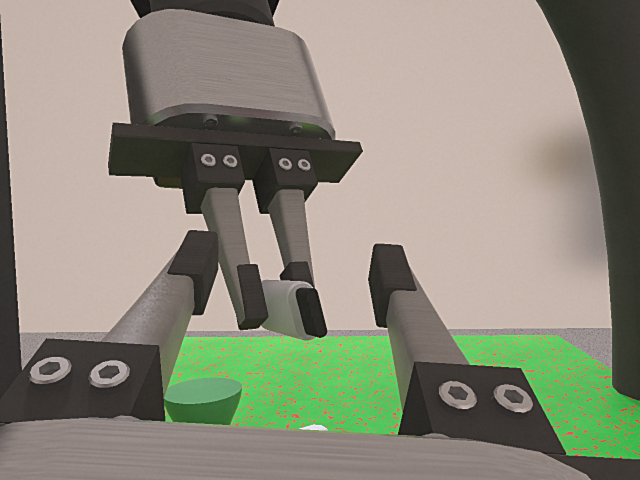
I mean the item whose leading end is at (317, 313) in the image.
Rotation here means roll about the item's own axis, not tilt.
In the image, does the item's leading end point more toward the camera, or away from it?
toward
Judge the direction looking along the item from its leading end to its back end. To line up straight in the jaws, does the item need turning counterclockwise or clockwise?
clockwise
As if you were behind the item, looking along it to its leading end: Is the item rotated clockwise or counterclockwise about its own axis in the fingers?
clockwise
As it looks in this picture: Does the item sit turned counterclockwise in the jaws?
yes
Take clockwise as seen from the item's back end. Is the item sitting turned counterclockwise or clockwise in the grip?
clockwise
